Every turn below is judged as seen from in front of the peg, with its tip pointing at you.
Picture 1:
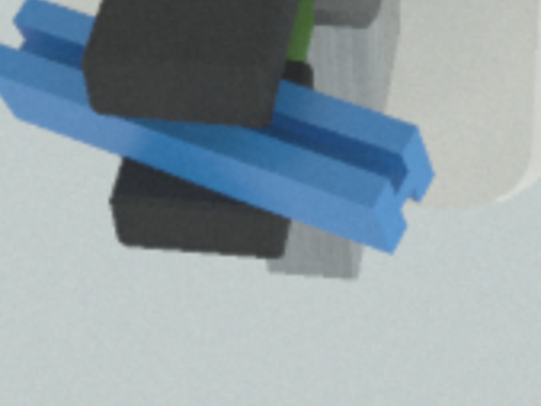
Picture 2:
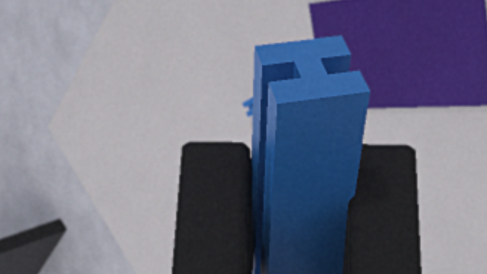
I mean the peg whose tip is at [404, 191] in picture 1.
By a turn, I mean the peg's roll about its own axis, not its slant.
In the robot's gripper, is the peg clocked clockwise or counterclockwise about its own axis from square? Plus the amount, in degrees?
Counterclockwise, 16°

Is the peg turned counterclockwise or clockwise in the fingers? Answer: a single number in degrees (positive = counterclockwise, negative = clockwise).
16
